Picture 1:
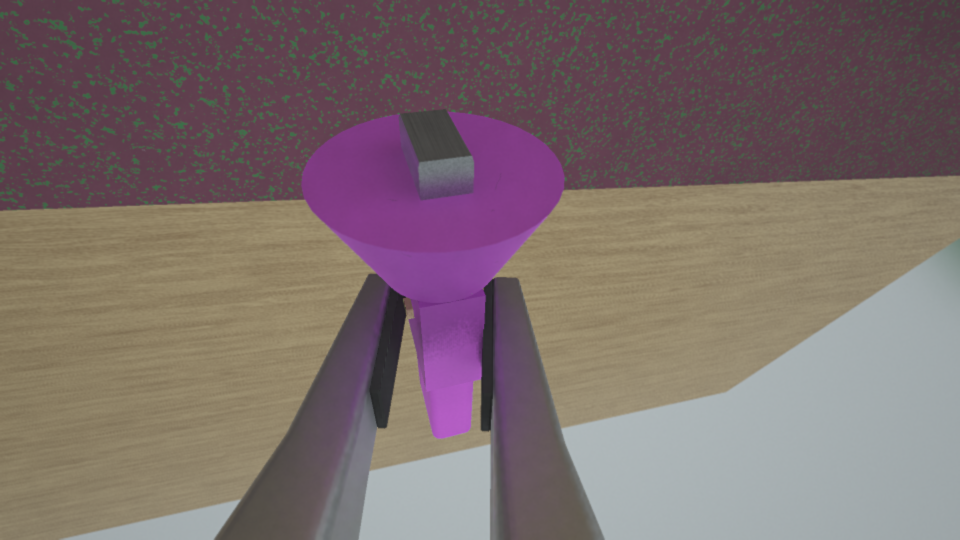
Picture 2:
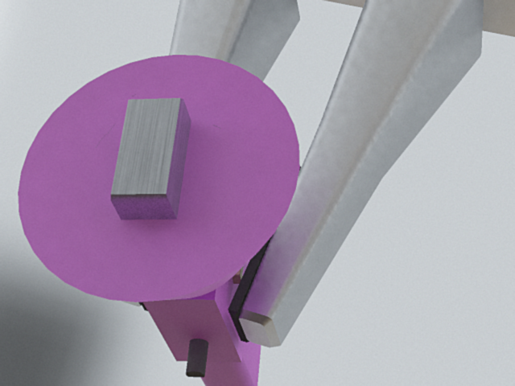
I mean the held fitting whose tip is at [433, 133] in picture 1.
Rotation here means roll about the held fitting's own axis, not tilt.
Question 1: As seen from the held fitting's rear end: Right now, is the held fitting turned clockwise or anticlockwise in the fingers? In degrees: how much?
17 deg clockwise

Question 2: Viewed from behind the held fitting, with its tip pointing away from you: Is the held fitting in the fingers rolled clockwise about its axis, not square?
Yes
